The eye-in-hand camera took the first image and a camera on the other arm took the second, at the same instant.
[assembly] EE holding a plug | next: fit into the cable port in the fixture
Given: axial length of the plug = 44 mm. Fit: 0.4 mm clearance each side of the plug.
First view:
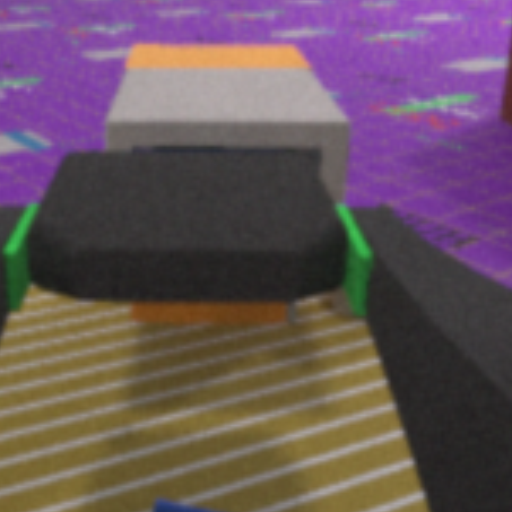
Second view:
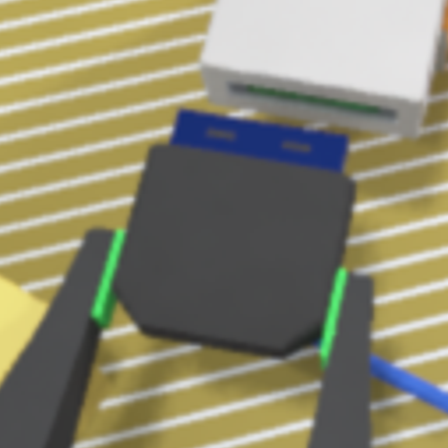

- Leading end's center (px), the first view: [186, 164]
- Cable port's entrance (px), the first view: [226, 162]
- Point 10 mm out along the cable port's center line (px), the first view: [229, 180]
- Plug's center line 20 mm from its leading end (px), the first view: [186, 205]
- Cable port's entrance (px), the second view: [311, 102]
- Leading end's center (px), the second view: [264, 127]
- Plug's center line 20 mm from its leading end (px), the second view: [241, 221]
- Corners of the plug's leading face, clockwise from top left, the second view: [178, 106], [349, 134], [349, 148], [182, 120]
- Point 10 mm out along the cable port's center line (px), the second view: [300, 148]
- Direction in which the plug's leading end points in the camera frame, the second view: [0.17, -0.91, 0.37]
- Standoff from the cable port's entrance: 8.1 mm
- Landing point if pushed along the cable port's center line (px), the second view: [274, 91]
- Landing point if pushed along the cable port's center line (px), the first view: [186, 150]

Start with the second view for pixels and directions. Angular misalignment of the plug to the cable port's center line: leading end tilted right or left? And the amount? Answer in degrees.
0°

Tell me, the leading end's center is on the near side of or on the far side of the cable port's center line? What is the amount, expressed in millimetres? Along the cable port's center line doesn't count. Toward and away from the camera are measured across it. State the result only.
0.7 mm to the near side

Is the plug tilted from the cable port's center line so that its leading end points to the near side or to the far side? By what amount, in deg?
0°
